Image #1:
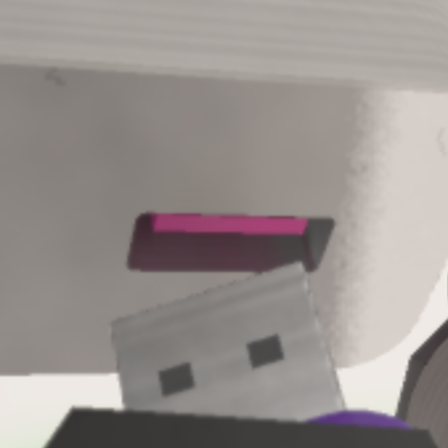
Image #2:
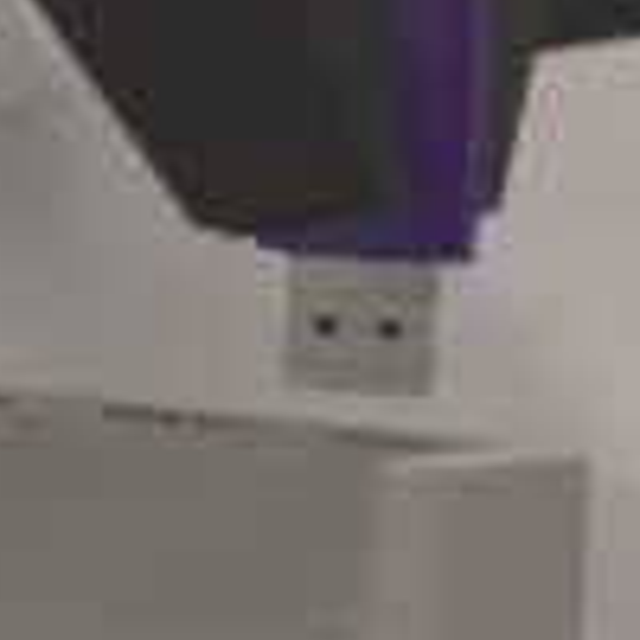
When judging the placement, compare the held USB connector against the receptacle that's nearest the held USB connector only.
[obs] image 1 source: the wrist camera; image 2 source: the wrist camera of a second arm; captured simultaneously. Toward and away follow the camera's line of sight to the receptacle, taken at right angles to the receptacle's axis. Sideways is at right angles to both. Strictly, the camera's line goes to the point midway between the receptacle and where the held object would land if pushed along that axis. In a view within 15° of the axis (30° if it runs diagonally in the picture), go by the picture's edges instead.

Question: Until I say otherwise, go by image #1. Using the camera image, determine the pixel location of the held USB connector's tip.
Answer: (214, 310)
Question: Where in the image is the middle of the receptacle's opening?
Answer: (231, 244)
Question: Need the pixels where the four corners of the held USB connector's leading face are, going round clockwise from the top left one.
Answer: (106, 319), (300, 257), (316, 302), (131, 361)
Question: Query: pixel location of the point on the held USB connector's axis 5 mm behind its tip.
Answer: (229, 377)
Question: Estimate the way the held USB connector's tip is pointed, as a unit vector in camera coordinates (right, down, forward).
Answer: [-0.23, -0.81, 0.53]
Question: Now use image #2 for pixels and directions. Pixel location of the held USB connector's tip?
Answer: (361, 390)
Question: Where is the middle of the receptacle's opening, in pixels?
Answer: (383, 443)
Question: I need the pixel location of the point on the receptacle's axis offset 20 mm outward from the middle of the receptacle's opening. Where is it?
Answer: (391, 222)
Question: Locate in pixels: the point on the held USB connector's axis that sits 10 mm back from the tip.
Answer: (365, 280)
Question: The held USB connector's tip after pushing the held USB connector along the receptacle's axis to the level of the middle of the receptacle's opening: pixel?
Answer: (360, 441)
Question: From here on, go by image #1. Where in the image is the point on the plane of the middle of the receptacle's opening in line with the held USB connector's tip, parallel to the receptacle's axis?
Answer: (200, 252)
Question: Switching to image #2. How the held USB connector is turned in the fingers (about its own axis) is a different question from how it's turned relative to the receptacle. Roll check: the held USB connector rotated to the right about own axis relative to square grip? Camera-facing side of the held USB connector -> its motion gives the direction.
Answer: Yes
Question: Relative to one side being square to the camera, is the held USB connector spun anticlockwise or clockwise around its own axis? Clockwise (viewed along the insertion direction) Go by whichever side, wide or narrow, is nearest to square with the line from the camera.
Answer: Clockwise
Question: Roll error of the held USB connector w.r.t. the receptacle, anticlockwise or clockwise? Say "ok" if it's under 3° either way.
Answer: Anticlockwise
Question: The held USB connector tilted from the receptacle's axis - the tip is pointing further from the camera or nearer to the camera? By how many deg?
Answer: 0°
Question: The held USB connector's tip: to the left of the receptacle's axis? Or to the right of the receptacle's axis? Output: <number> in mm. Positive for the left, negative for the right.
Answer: 2
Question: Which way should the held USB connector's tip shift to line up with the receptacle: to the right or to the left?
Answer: Right
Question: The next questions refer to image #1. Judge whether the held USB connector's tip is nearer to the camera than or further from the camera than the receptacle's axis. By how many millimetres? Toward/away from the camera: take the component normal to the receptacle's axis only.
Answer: 0 mm
